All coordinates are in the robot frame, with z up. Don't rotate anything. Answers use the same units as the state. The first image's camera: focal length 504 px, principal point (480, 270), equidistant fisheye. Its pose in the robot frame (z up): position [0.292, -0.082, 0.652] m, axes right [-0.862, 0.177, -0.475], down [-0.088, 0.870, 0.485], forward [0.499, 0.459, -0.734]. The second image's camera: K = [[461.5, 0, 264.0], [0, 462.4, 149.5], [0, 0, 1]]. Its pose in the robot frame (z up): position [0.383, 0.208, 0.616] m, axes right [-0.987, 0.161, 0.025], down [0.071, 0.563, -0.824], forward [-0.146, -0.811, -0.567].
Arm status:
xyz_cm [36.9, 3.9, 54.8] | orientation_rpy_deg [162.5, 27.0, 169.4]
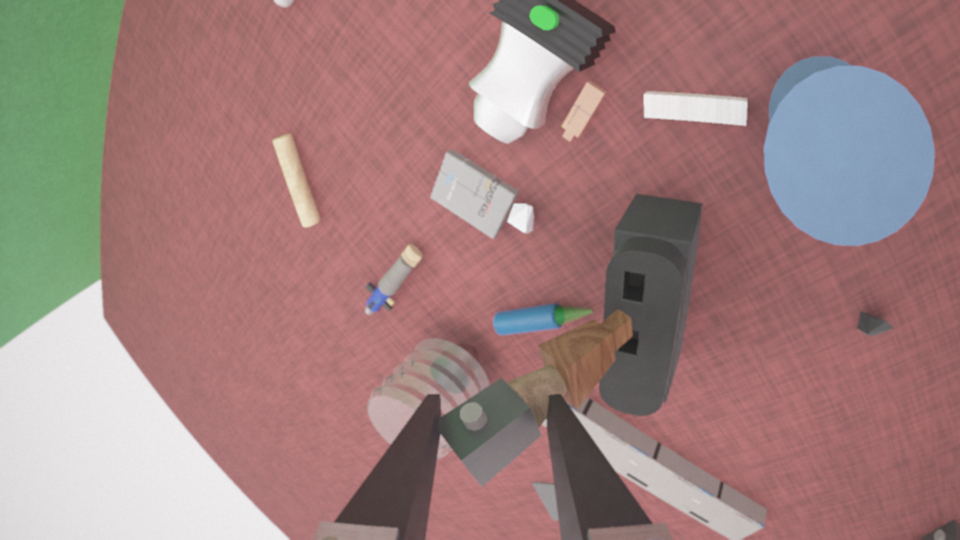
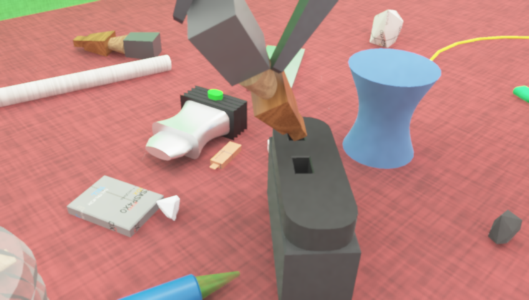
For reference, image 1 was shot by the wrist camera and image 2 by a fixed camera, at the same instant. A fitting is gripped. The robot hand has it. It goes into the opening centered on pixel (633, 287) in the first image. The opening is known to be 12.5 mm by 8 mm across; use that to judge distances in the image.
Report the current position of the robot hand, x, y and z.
[36.9, 3.9, 54.8]

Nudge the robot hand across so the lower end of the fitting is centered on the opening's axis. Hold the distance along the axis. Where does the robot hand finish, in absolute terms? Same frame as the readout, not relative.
[36.8, 2.9, 54.8]

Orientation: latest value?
[162.5, 27.0, 169.4]
